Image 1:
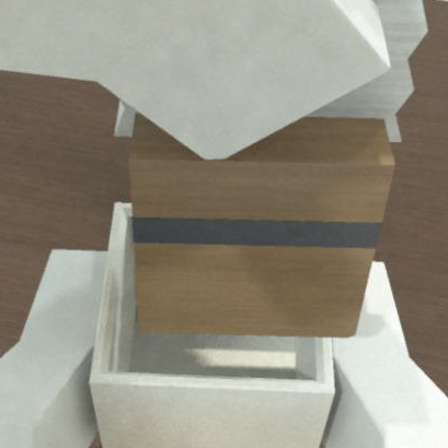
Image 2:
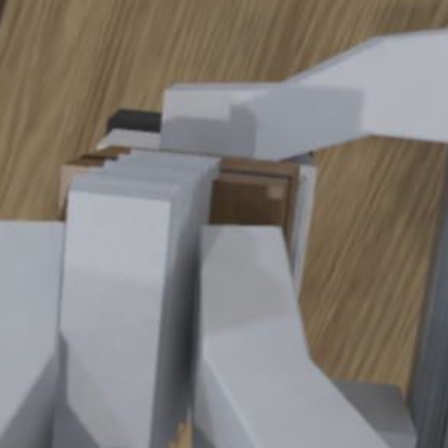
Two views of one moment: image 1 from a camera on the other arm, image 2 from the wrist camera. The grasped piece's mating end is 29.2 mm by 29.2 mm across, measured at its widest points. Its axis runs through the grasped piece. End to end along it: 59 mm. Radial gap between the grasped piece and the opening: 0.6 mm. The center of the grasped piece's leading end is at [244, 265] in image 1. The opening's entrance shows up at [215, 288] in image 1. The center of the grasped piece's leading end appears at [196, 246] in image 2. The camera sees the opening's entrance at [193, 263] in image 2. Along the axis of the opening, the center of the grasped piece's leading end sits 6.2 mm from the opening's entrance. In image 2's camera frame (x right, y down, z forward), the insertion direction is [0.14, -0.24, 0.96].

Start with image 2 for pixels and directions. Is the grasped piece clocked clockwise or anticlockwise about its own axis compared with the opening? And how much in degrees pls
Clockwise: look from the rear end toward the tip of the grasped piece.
Anticlockwise, 1°
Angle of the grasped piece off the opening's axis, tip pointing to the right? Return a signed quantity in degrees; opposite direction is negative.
8
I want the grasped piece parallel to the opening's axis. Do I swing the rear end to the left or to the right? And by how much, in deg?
Right, 8°
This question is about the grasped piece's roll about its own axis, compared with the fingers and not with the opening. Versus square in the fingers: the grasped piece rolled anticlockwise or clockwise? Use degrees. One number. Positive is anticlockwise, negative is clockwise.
-3
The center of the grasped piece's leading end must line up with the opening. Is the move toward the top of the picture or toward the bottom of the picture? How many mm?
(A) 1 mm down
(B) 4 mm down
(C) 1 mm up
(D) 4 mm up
B
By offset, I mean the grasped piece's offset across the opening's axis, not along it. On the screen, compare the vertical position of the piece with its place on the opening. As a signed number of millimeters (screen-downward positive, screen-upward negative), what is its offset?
-4 mm
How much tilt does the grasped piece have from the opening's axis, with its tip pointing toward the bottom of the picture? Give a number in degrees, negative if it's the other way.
1
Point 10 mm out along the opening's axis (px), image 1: [217, 247]
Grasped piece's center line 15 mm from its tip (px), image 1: [250, 185]
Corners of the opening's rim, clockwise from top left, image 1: [127, 212], [310, 218], [317, 377], [107, 368]
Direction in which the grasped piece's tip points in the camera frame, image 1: [-0.01, 0.69, 0.73]
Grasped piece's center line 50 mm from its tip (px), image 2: [125, 322]
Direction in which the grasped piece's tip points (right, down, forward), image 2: [0.28, -0.22, 0.93]
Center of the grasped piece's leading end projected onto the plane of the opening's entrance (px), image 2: [197, 238]
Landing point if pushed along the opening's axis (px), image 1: [242, 290]
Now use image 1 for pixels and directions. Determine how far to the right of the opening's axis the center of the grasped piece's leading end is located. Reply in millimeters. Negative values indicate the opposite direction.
4
